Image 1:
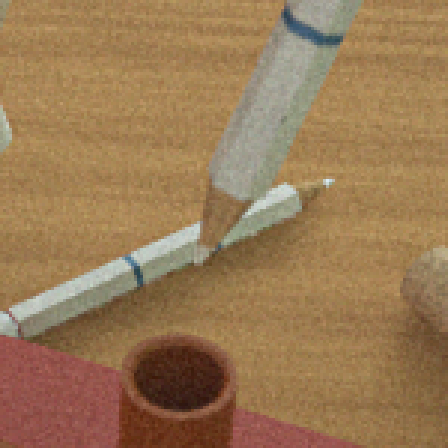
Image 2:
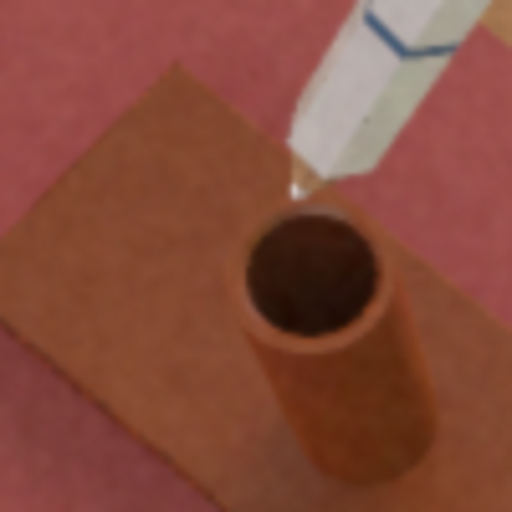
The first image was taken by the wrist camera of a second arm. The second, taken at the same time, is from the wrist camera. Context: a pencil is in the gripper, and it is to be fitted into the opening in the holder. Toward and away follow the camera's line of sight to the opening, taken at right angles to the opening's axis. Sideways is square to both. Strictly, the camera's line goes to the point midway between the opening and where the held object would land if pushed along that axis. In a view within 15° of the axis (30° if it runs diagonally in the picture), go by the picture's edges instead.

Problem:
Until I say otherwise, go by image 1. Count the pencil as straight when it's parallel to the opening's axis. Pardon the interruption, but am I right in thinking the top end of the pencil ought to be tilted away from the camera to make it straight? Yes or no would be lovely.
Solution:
No
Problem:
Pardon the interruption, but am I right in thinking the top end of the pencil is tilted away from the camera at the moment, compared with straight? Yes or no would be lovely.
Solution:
Yes
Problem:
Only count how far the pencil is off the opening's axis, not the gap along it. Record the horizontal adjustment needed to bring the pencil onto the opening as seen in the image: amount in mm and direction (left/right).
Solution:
1.4 mm left
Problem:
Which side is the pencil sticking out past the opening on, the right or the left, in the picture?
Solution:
right
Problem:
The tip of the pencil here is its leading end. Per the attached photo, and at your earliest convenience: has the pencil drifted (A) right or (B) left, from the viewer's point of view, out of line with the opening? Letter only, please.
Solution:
A
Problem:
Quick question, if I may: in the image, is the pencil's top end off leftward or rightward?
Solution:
It is off 19° rightward.
